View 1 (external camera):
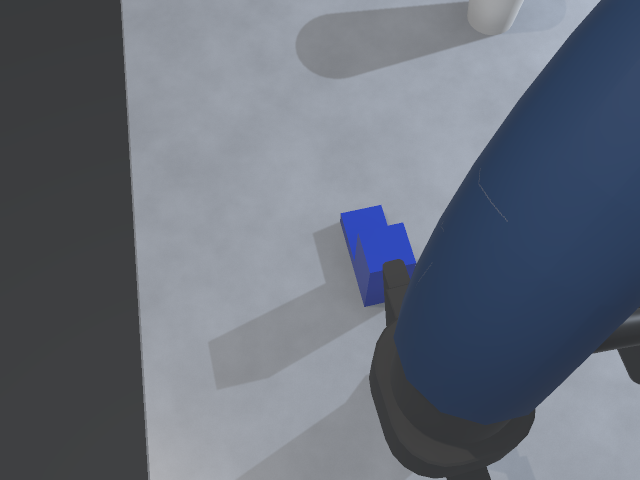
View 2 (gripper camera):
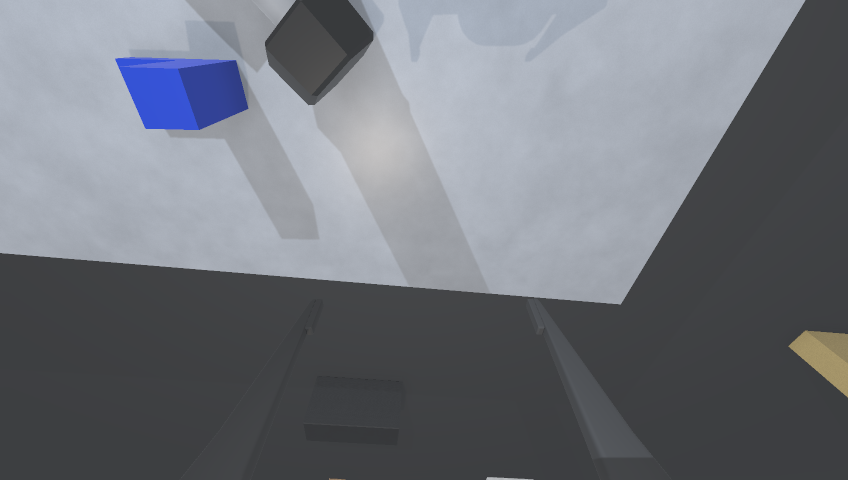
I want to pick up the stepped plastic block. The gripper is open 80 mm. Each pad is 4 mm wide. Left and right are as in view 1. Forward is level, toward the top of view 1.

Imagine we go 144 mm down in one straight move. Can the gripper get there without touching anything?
Yes
